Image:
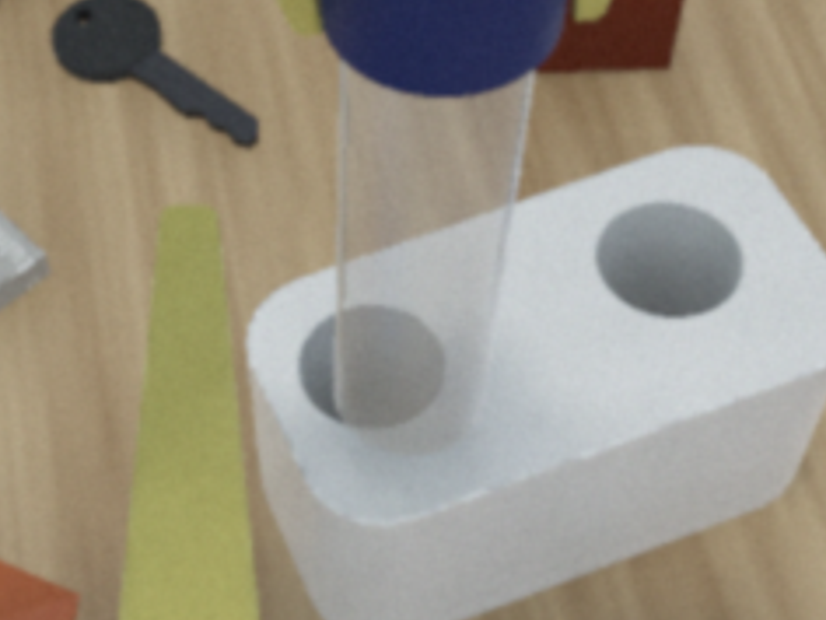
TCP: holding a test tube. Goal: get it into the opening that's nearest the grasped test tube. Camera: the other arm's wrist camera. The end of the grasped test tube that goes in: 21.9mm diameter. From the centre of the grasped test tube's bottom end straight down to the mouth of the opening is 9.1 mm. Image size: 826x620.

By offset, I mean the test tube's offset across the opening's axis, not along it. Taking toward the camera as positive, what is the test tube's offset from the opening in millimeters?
11 mm
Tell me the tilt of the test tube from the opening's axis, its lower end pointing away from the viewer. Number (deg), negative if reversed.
-1.5
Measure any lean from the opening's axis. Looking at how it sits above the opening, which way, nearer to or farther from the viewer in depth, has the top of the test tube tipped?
Away from the viewer
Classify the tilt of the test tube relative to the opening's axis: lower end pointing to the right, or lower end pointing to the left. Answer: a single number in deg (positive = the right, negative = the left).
-1.5
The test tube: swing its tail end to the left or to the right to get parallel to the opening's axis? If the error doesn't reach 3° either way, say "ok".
ok
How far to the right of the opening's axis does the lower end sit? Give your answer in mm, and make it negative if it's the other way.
6
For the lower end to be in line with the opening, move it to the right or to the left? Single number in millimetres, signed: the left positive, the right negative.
6
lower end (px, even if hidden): (408, 395)
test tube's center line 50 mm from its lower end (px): (427, 171)
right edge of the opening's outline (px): (446, 366)
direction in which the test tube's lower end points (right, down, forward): [0.06, 0.56, 0.83]
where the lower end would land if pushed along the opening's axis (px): (407, 427)
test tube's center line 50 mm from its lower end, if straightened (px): (416, 180)
